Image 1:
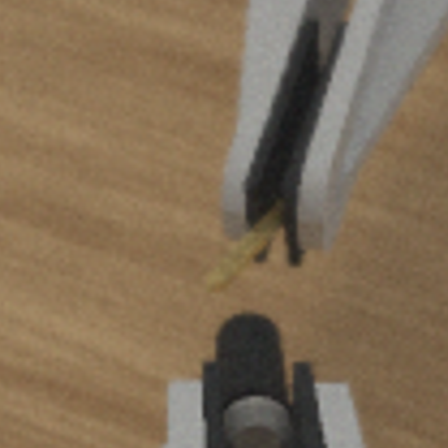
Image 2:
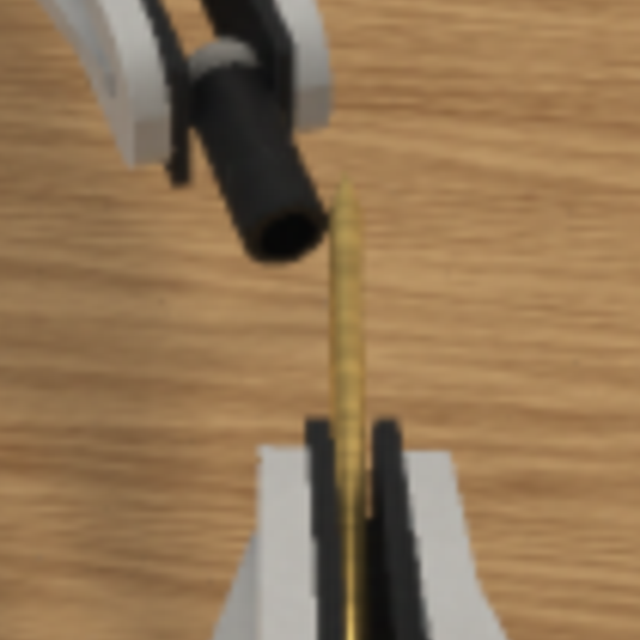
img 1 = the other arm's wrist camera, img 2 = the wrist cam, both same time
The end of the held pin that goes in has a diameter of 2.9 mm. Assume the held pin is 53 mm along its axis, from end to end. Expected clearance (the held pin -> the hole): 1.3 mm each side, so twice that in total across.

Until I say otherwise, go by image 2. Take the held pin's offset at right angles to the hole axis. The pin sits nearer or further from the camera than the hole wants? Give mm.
Nearer, 4.5 mm.

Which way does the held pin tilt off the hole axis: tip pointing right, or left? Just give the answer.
Right

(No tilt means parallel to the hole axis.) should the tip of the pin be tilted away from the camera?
yes

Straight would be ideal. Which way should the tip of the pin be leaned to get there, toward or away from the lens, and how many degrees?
Away from the lens, 1.6°

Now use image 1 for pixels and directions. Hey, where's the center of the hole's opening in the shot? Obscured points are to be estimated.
(248, 340)

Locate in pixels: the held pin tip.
(207, 291)

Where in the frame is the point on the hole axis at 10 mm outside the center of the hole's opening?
(245, 303)

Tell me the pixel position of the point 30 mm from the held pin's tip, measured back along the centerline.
(268, 226)

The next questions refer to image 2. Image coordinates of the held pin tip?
(345, 173)

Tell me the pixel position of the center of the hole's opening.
(287, 235)

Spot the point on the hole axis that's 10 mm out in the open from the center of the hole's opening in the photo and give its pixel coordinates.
(321, 315)

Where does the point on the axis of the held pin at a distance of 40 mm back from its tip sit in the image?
(349, 576)

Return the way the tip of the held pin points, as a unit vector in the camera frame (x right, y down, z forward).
[0.00, -0.88, 0.48]

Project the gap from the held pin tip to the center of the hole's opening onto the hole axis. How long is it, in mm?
0.2 mm

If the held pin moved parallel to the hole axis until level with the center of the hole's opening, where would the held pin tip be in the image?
(344, 171)

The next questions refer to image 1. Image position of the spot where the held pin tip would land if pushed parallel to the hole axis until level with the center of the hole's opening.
(207, 292)

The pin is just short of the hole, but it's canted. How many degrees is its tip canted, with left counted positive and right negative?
+16.8°
